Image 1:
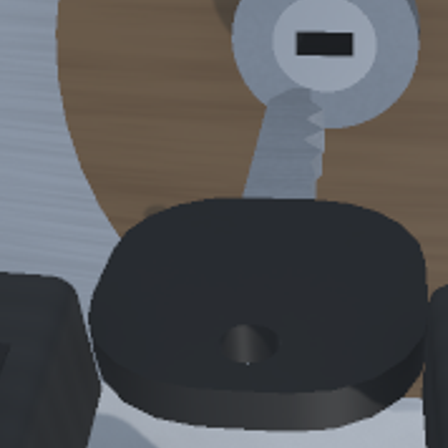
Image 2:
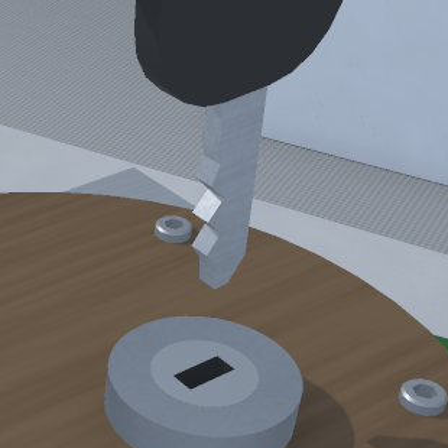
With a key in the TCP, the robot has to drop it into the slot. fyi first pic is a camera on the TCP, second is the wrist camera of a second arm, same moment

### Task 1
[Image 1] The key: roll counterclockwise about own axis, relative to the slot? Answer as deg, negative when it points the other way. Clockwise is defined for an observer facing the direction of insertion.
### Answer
0
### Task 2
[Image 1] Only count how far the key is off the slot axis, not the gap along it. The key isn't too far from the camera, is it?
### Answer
Yes, it is.
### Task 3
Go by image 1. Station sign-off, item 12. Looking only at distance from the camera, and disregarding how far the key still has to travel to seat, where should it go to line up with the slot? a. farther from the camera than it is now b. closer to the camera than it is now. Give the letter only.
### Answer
b
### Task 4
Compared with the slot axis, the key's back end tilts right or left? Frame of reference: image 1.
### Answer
Right
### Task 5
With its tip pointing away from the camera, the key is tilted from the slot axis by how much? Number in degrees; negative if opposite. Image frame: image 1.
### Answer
1
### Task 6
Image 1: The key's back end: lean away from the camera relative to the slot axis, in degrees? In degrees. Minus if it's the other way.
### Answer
-1
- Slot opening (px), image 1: (324, 43)
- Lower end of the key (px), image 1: (301, 98)
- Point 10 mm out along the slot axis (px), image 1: (313, 77)
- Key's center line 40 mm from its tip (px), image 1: (254, 340)
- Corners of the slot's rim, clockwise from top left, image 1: (295, 30), (353, 32), (353, 56), (295, 54)
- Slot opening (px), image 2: (204, 372)
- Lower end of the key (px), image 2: (213, 280)
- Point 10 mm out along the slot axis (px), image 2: (215, 302)
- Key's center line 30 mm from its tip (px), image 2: (242, 25)
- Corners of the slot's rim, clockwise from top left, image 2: (172, 375), (217, 355), (235, 369), (190, 390)
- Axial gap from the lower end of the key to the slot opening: 1.14 cm
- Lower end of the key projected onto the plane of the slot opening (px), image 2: (200, 360)
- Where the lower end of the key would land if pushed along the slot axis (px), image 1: (314, 58)
